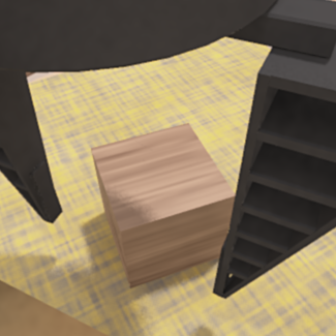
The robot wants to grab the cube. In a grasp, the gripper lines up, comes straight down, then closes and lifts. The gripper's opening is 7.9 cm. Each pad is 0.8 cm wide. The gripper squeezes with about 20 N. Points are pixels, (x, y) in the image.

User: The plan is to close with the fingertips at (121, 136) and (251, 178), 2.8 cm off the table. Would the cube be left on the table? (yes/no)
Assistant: yes
